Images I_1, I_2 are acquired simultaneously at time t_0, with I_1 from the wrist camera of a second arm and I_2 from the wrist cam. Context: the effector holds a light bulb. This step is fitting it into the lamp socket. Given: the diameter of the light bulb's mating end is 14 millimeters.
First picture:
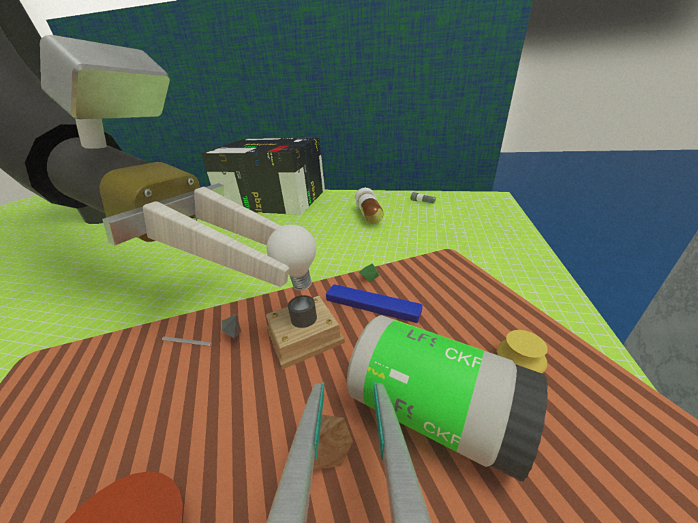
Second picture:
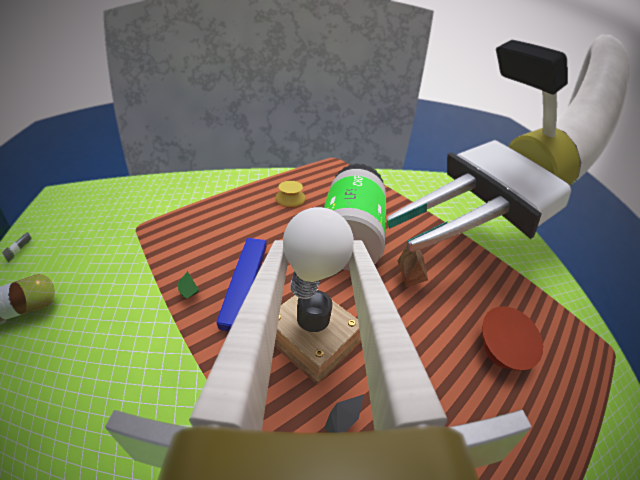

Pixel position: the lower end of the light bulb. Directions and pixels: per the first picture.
(302, 284)

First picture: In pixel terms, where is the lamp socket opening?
(301, 303)

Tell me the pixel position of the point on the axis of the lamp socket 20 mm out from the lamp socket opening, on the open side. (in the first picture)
(296, 280)

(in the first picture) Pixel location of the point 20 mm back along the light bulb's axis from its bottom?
(296, 263)

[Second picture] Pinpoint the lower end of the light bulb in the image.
(303, 289)

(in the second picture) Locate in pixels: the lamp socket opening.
(315, 302)

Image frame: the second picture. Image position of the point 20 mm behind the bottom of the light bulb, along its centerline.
(311, 262)

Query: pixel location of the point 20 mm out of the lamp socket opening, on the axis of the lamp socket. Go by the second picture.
(317, 278)

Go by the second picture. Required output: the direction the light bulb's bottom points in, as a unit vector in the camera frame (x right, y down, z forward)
[-0.24, 0.74, 0.62]

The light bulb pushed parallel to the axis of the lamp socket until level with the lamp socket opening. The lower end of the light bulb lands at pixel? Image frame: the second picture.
(302, 303)

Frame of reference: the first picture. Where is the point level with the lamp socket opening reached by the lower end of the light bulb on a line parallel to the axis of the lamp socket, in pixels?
(304, 297)

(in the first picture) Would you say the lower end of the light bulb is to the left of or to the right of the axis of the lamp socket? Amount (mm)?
3.4 mm right

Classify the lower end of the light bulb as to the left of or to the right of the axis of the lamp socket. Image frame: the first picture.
Right

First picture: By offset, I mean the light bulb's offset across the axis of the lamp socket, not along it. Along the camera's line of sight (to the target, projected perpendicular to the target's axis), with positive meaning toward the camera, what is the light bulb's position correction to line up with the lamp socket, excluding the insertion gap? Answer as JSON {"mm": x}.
{"mm": 6.1}

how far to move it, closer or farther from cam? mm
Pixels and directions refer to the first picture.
closer, 6.1 mm

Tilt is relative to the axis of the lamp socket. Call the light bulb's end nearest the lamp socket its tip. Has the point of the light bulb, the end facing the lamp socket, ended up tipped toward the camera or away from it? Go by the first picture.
Away from it

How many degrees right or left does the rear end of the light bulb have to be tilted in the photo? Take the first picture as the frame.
5° right.

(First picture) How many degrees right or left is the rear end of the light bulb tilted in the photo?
5° left.

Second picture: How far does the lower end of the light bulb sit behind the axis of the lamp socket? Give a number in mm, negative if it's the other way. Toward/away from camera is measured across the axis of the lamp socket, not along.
-0.9
